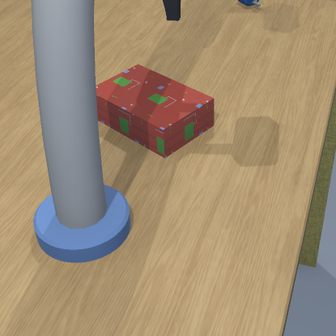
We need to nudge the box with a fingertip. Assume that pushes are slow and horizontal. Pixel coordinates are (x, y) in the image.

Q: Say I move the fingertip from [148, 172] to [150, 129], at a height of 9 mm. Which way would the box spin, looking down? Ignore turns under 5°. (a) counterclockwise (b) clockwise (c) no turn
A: a
